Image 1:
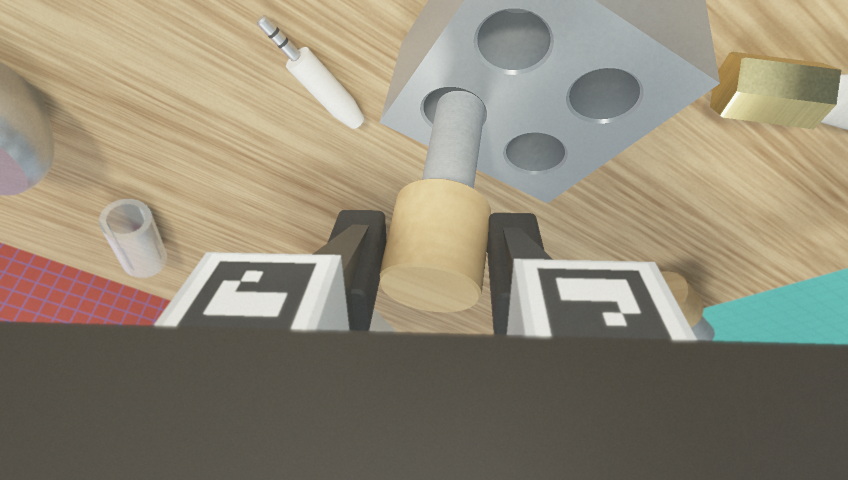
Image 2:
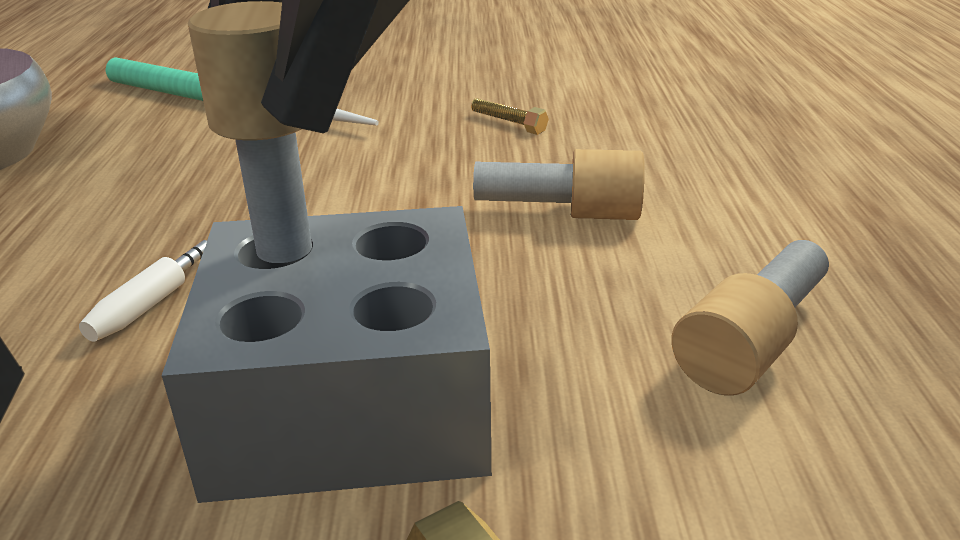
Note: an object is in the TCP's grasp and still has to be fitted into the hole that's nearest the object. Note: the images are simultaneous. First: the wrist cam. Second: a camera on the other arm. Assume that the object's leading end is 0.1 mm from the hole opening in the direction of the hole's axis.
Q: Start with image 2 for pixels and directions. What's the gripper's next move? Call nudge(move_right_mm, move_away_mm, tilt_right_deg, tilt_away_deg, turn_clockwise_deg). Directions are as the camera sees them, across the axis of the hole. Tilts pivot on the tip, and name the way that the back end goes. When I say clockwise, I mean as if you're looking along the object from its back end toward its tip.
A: nudge(-2.0, 1.1, 0, 0, 0)

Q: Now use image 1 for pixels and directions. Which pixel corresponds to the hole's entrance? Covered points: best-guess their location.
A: (453, 112)

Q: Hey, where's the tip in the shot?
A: (460, 109)

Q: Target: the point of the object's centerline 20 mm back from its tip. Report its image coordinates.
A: (448, 178)

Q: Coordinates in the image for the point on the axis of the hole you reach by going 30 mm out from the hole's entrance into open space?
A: (433, 220)

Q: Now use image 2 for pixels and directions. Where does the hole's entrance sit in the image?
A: (273, 248)

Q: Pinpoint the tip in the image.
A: (284, 248)

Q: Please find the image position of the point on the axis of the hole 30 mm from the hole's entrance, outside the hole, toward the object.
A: (249, 106)

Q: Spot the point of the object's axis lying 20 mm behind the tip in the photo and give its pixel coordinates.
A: (269, 157)

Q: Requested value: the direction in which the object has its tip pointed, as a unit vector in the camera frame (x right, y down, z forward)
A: [0.02, 0.85, 0.53]

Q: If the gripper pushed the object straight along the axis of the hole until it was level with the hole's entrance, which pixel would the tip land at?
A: (284, 249)

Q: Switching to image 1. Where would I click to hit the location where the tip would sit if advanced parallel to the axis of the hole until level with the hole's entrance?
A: (460, 108)

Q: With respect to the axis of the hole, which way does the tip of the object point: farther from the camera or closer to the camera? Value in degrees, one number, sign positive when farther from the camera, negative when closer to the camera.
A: 0
